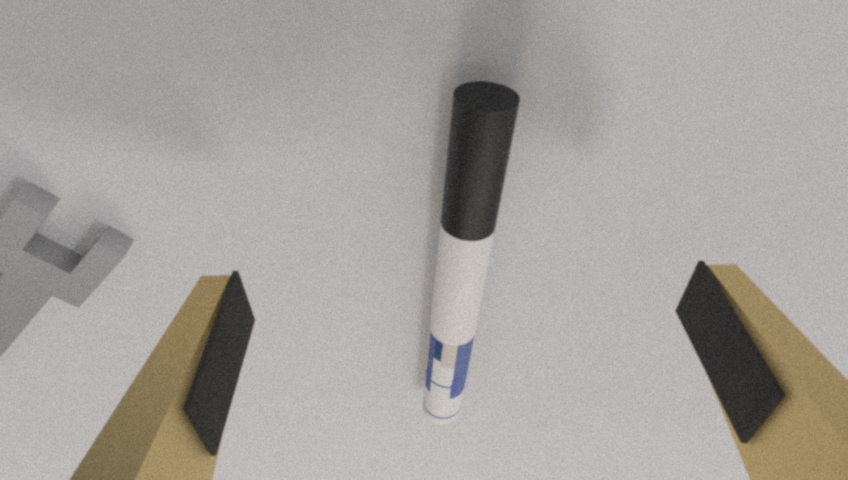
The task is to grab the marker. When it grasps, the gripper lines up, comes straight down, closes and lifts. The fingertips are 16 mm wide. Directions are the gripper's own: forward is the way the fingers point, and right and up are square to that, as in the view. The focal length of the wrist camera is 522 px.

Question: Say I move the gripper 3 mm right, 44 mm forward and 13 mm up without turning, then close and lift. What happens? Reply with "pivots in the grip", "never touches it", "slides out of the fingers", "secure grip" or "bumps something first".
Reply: secure grip

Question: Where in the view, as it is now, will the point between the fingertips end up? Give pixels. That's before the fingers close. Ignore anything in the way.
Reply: (468, 134)

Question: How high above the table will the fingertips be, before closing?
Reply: 4 mm
